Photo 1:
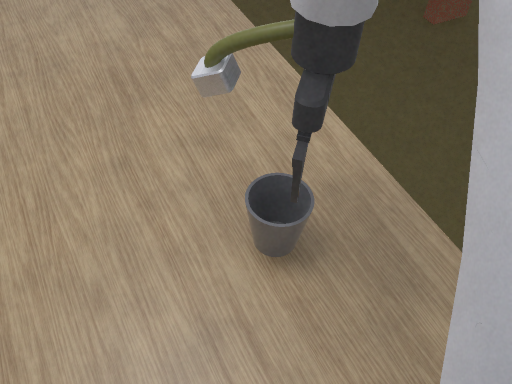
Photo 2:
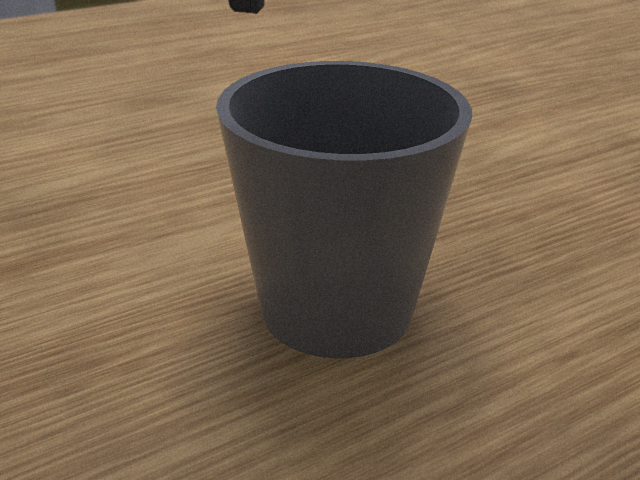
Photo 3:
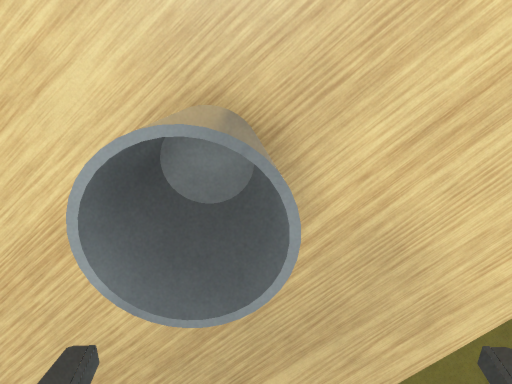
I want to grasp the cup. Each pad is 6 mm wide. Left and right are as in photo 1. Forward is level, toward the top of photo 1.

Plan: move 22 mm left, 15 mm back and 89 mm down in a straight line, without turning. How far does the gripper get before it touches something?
About 31 mm
